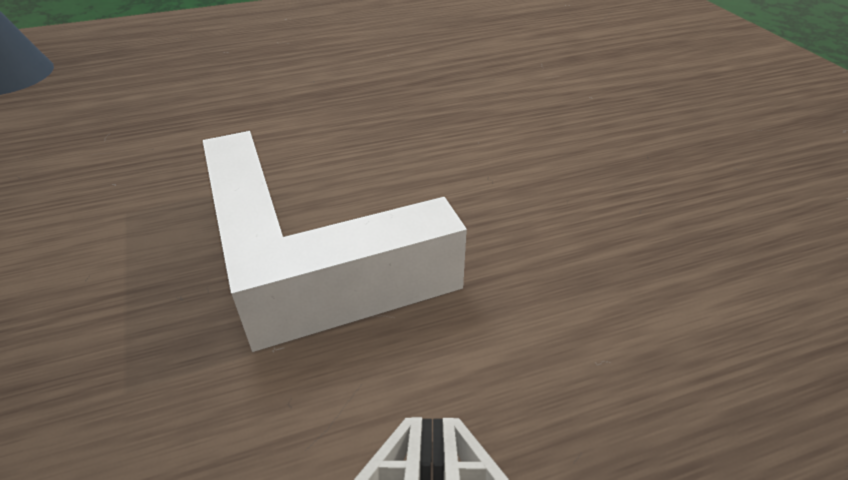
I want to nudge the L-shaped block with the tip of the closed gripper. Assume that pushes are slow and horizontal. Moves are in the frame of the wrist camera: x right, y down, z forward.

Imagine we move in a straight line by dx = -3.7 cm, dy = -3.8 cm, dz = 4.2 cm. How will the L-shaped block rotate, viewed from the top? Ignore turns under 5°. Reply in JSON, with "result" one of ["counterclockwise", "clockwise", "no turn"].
{"result": "no turn"}
